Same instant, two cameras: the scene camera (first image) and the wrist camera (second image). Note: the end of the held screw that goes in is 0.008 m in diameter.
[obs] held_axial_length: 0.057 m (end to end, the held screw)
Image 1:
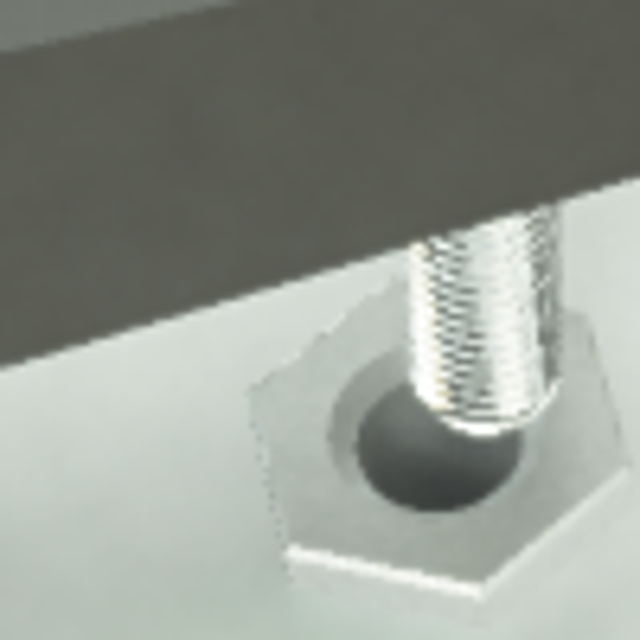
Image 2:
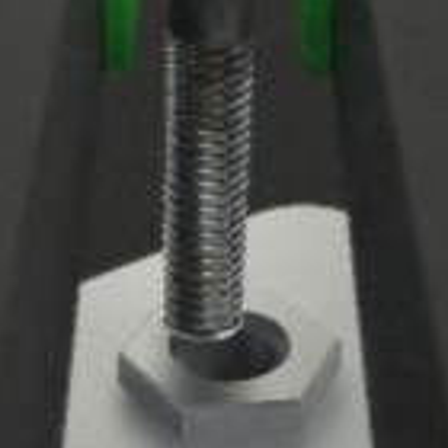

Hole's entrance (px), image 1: (437,427)
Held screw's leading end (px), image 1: (486,374)
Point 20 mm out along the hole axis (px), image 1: (394,194)
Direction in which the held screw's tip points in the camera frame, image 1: [-0.02, 0.57, 0.82]
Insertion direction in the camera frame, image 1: [0.06, 0.58, 0.81]
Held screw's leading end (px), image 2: (202,322)
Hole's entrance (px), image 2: (229,344)
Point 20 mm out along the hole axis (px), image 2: (230,154)
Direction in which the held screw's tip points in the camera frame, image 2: [-0.03, 0.97, 0.25]
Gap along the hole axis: 0.4 mm
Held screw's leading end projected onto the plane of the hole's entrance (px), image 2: (202,326)
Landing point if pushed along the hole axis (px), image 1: (487,379)
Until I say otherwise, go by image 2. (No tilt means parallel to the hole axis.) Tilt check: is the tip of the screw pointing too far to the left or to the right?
left
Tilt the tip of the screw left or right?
Right
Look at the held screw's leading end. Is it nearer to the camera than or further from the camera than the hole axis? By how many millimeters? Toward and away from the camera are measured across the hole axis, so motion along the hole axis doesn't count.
Further, 2.9 mm
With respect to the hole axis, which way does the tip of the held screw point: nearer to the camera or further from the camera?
Nearer
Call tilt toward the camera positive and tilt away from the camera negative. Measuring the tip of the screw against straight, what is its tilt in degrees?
+4°
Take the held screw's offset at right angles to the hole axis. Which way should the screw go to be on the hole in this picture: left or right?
right
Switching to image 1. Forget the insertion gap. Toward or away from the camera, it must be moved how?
Toward the camera
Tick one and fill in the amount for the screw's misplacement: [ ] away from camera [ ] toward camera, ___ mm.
Away from camera, 2.5 mm
